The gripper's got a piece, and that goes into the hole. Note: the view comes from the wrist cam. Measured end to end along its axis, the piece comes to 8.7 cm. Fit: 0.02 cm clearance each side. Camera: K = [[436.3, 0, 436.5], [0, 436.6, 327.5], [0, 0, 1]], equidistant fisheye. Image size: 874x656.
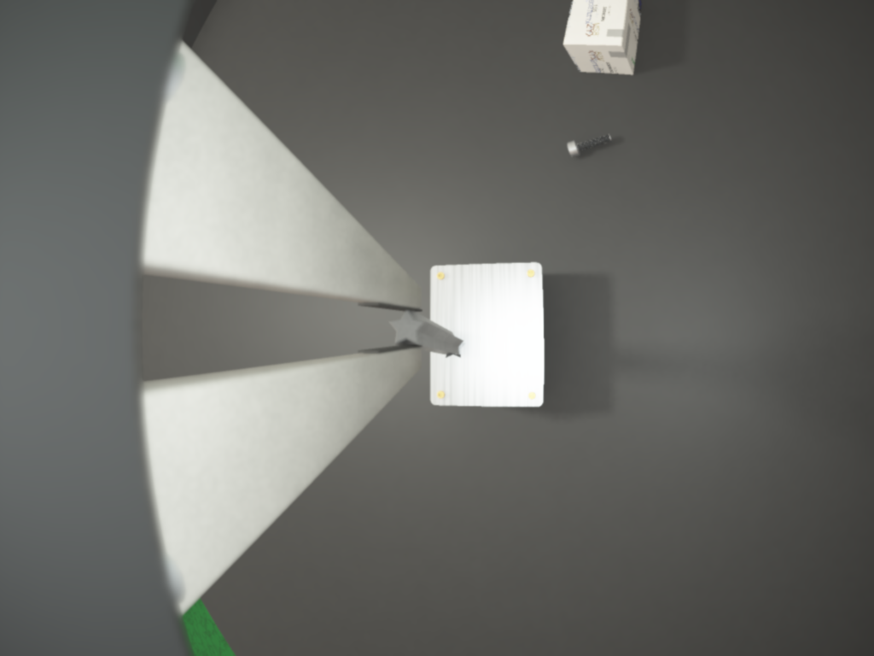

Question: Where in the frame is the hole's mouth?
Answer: (453, 347)
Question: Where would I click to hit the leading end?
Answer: (452, 344)
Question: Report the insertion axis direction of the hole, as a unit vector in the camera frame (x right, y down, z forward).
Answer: [0.21, 0.05, 0.98]
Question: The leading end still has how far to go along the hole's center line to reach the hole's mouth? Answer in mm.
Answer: Hard to tell from nearly end-on: about 0 to 15 mm. A side view would help.
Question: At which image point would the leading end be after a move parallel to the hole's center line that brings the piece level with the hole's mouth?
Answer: (452, 344)
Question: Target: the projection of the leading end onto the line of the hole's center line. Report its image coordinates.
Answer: (452, 347)
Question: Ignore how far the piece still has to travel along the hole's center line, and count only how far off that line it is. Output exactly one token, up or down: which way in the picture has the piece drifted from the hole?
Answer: up
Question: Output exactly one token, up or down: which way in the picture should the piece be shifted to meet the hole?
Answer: down
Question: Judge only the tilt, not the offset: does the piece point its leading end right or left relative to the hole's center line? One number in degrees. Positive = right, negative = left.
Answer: -1
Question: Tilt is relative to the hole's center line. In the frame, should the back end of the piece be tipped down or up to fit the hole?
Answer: down
